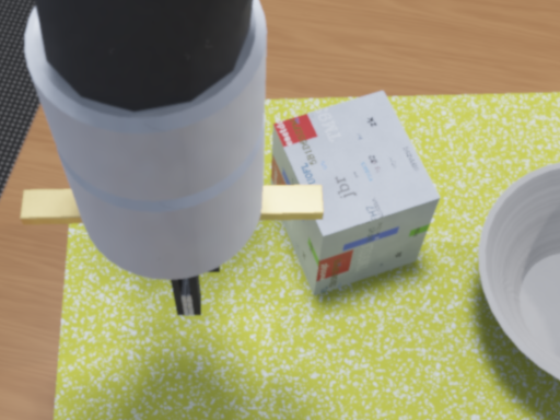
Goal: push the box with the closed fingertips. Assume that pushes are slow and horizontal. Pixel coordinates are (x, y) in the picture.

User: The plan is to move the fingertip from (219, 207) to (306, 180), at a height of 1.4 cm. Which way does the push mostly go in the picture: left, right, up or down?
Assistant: right

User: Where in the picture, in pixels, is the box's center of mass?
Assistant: (347, 195)

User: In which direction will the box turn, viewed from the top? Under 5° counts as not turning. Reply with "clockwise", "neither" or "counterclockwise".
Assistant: clockwise
